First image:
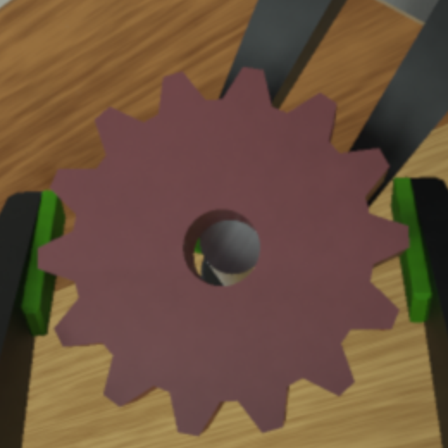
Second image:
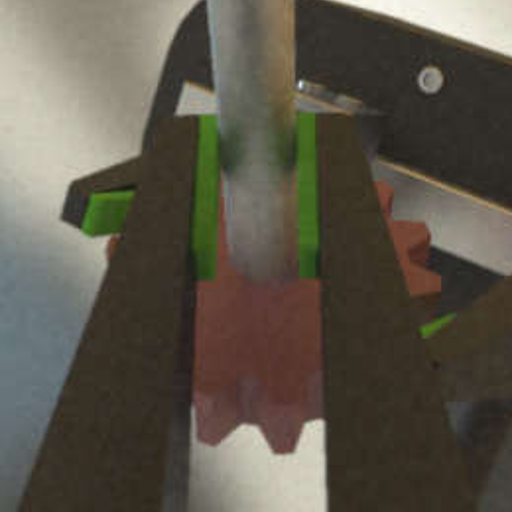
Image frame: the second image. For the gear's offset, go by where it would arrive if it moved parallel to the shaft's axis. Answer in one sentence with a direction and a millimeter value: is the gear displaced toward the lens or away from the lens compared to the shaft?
It is displaced 1.8 mm away from the lens.

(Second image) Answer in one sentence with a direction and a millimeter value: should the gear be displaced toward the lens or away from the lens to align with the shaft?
It should be displaced 1.8 mm toward the lens.

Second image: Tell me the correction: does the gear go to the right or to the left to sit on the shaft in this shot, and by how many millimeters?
To the left, 0.9 millimeters

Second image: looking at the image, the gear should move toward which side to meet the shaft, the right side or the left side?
the left side

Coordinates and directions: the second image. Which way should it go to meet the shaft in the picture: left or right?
Left

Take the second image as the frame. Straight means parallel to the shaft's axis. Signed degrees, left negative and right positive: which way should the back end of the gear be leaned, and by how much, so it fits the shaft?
+2°

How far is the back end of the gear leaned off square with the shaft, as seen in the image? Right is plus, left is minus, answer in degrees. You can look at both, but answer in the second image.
-2°

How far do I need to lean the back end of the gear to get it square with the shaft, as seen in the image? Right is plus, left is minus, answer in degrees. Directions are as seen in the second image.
2°

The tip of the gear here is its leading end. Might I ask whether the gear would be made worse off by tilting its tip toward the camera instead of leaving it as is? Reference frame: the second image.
Yes

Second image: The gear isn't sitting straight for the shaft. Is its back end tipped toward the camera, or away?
Away

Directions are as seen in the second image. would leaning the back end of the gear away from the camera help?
no
